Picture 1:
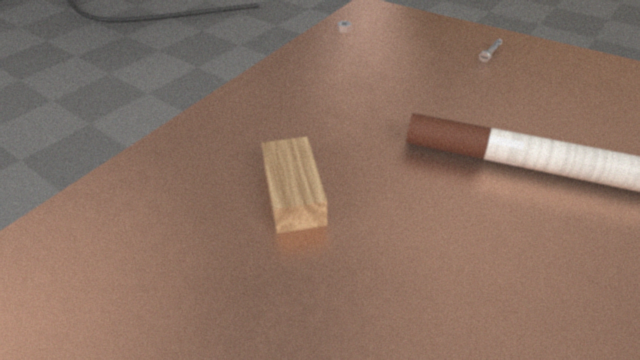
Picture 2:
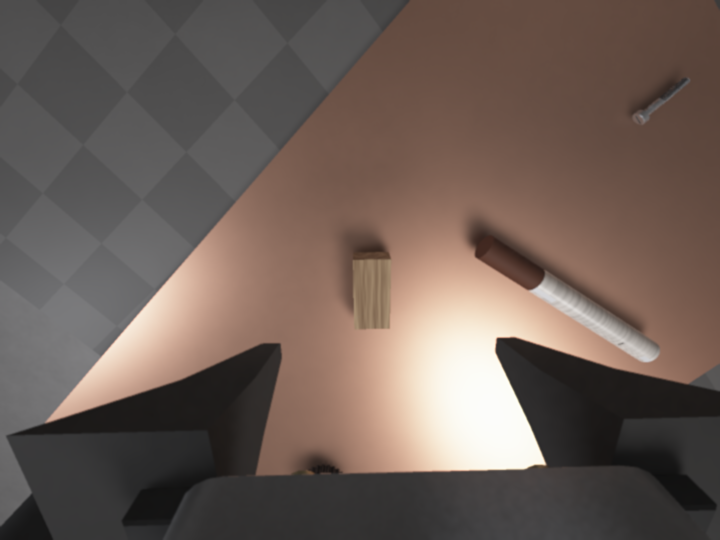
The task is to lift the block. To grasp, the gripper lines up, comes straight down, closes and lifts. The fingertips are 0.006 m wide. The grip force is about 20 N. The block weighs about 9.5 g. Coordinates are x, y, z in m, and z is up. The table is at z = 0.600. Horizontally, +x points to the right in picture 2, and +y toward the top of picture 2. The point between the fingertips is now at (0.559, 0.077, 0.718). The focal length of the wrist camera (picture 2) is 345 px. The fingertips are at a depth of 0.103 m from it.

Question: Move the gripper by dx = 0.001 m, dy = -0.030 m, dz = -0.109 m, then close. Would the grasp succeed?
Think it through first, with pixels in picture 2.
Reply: Open fingertips: (321, 295) and (423, 292)
Their height above the table: 0.009 m
Way in: clear.
The fingers overlap it by 0.006 m from their tips.
Width at the pads: 0.022 m
Once gripped, the pads press on it head-on.
Weight: about 9.5 g
Center of mass: (371, 290), 0.001 m horizontally from the middle of where it's gripped
The pads can hold that.
Answer: Yes.
